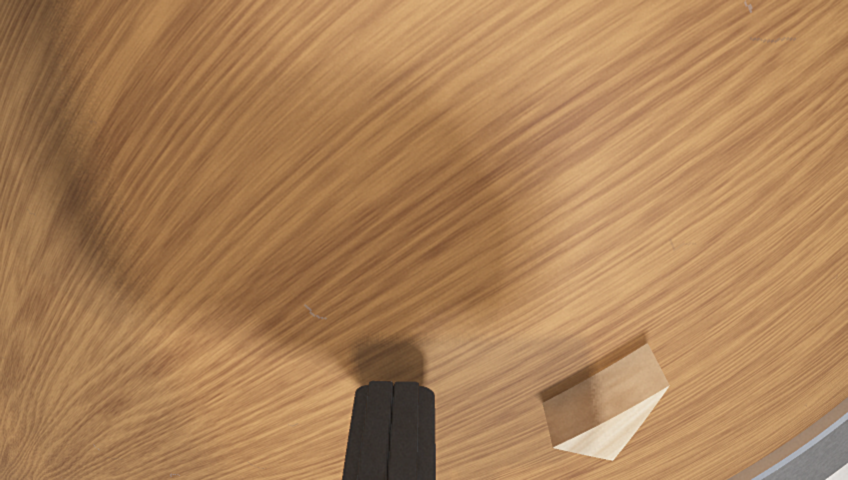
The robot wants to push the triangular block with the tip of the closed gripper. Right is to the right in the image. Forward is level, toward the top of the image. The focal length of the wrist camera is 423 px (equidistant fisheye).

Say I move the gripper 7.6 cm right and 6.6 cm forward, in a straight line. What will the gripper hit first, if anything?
Nothing

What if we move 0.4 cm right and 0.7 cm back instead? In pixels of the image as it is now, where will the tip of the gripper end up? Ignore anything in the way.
[407, 416]
